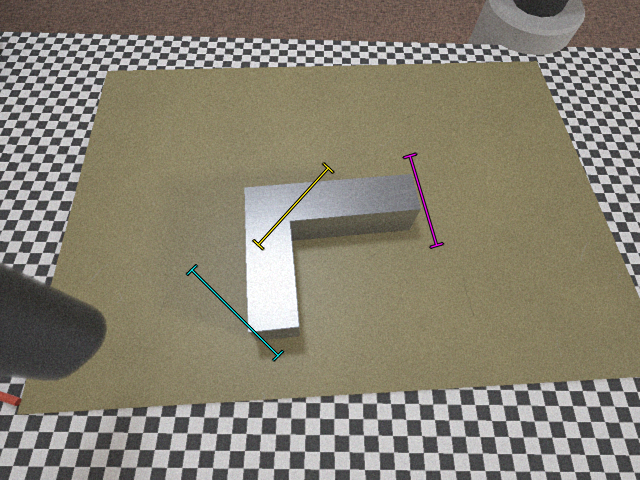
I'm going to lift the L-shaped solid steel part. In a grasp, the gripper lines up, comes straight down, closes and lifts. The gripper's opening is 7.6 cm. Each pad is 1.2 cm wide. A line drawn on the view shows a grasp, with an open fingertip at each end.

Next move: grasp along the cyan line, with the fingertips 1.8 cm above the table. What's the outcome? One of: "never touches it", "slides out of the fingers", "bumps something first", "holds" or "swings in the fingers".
slides out of the fingers
